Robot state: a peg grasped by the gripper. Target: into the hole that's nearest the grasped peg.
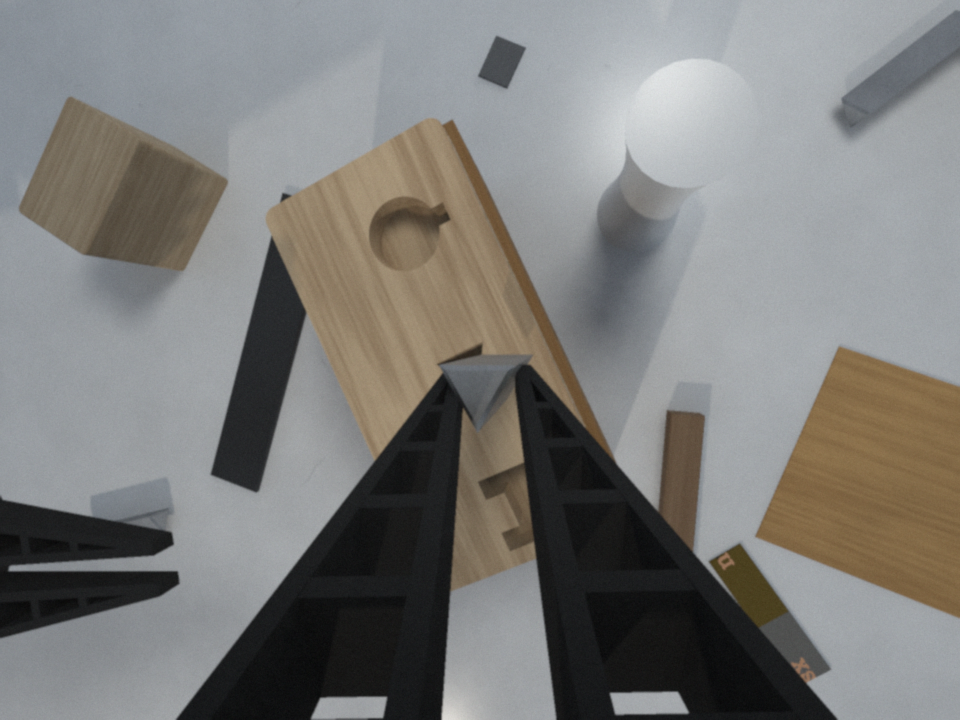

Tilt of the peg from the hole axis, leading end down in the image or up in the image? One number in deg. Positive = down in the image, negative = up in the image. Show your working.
Leading end at (508, 368)
50 mm back along its center line: (480, 385)
If it were straight, that would be at (480, 385)
The difference has a component of 0.0 px down in the image
At about 4.99 px/mm, that's 0.0 / 4.99 = 0.0 mm
Its back end leans asin(0.0 / 50) = 0° that way
=> 0
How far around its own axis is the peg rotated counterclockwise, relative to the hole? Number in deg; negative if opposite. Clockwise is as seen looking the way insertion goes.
-25
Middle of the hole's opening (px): (465, 367)
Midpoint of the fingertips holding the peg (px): (489, 378)
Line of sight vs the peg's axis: 7 deg
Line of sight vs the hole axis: 12 deg
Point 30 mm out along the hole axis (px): (443, 374)
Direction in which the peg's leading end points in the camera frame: [0.17, -0.05, 0.98]
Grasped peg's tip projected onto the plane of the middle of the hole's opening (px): (511, 366)
